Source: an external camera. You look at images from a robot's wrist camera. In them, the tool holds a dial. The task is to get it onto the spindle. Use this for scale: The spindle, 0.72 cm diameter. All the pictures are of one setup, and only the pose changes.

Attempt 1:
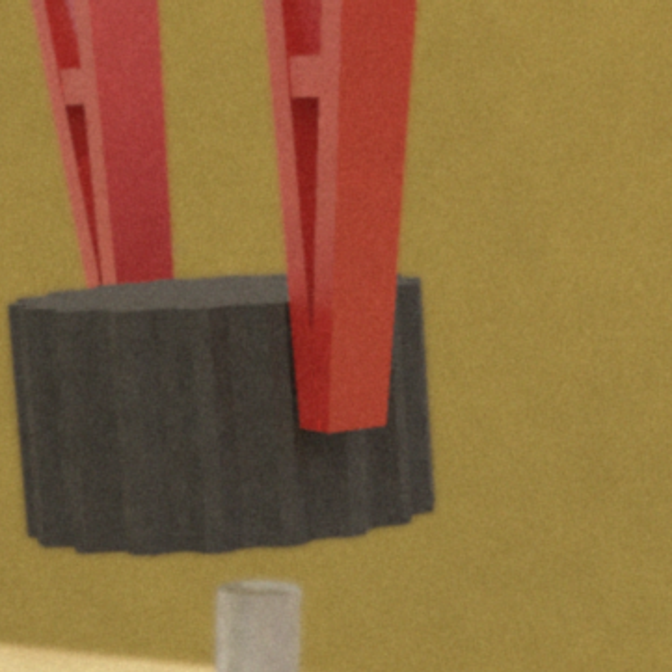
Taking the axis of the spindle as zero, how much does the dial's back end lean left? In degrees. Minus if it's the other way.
5
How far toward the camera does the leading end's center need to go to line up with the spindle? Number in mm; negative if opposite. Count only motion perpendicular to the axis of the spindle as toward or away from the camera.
-10.8
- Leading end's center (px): [234, 518]
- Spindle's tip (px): [258, 588]
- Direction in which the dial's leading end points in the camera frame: [0.04, 0.99, 0.15]

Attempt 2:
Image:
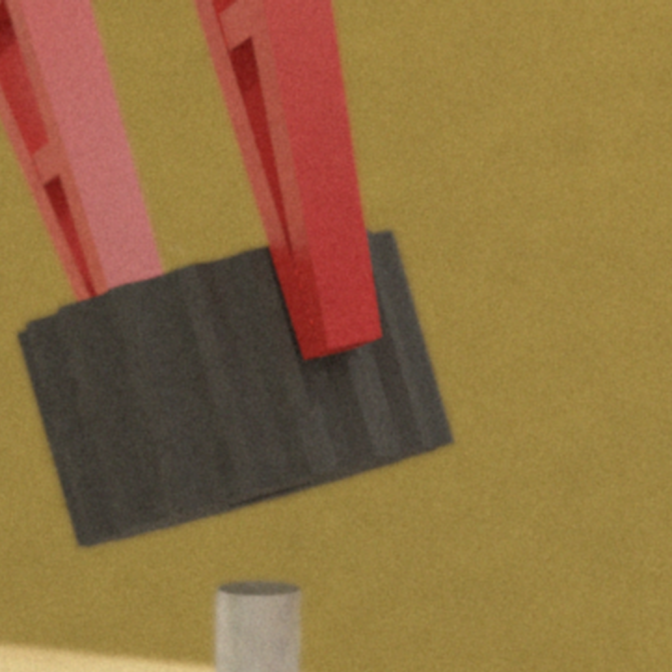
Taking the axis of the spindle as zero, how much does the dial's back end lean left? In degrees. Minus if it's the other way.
17
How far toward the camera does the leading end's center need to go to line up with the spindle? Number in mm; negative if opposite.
-1.5
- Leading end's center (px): [269, 494]
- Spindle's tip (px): [258, 588]
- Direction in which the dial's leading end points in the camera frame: [0.28, 0.96, 0.00]

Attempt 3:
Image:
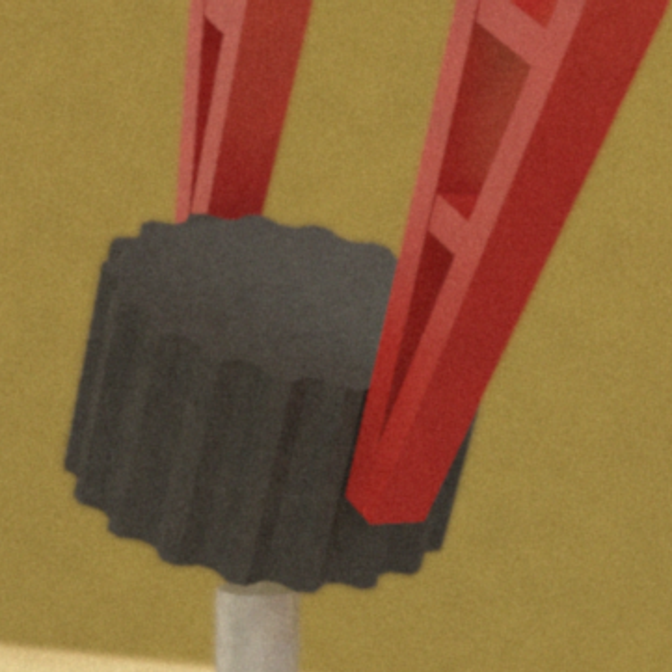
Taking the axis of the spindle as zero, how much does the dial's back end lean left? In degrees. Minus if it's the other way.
-10
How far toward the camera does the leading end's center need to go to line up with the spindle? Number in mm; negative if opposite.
0.0
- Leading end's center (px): [258, 492]
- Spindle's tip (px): [258, 588]
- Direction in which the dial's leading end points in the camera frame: [-0.27, 0.87, 0.40]

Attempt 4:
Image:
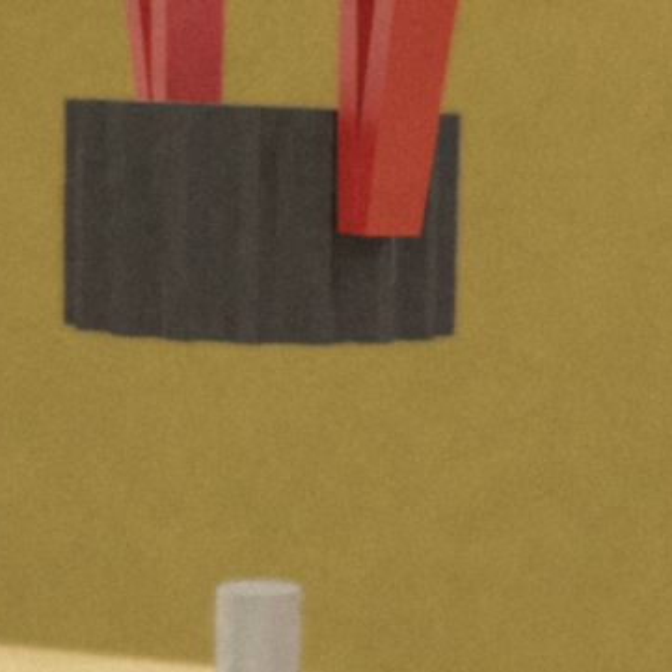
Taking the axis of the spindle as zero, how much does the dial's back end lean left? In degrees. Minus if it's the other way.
0
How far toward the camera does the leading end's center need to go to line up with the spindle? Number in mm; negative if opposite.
0.0
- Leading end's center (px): [262, 327]
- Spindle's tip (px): [258, 588]
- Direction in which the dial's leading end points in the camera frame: [-0.04, 0.99, 0.13]

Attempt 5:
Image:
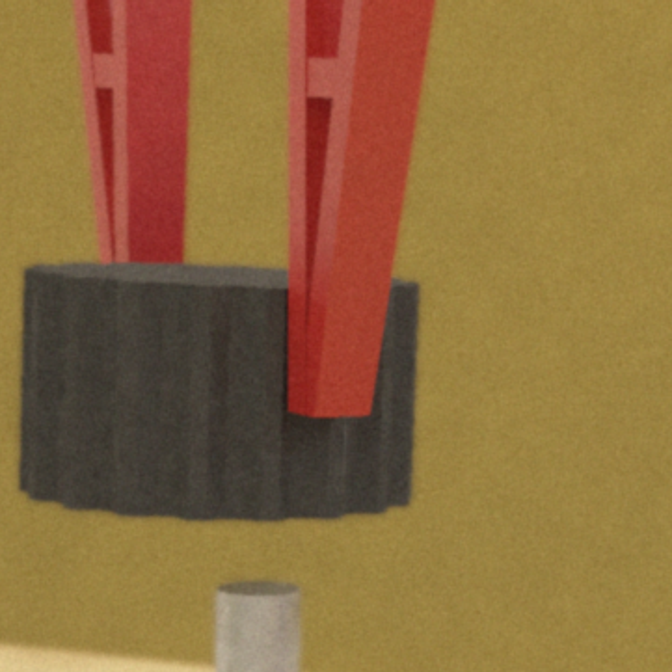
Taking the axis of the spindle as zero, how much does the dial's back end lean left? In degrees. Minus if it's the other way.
-1
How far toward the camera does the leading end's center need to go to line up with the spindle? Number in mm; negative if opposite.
-0.7
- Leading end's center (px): [218, 493]
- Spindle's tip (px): [258, 588]
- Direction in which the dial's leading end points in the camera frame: [-0.05, 0.99, 0.11]

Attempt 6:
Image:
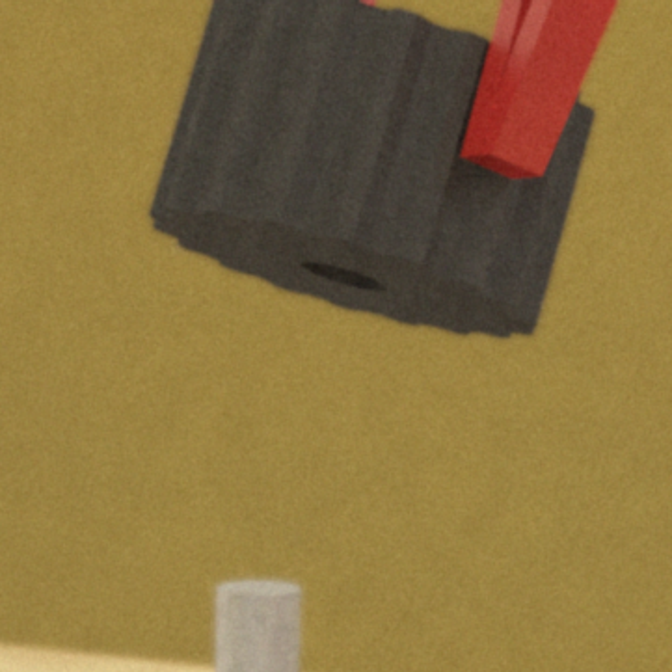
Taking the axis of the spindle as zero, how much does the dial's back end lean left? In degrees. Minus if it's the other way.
-15
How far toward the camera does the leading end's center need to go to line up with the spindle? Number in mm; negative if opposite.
-8.1
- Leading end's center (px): [344, 276]
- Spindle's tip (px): [258, 588]
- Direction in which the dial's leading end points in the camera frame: [-0.25, 0.96, -0.15]

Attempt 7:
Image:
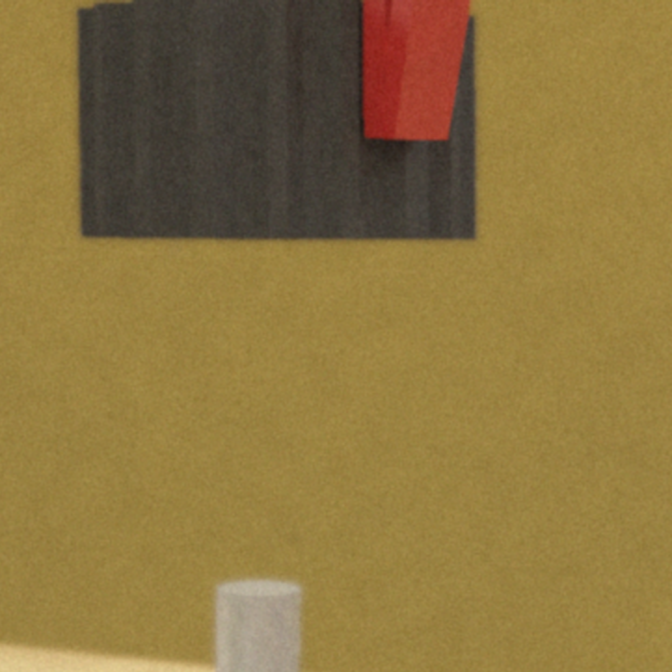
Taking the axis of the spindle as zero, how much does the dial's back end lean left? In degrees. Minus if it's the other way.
1
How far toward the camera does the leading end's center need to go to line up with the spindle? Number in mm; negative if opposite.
-1.4
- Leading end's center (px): [281, 238]
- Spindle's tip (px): [258, 588]
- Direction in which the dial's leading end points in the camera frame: [0.00, 1.00, 0.07]

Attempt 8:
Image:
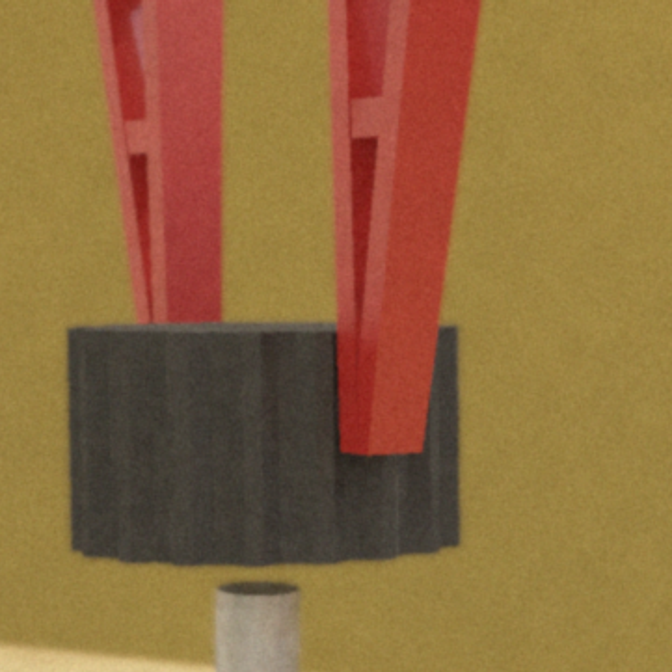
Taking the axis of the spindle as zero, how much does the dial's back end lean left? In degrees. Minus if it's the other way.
2
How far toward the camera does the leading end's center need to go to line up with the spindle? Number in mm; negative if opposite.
-1.1
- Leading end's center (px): [269, 544]
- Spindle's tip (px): [258, 588]
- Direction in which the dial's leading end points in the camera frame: [0.00, 1.00, 0.07]
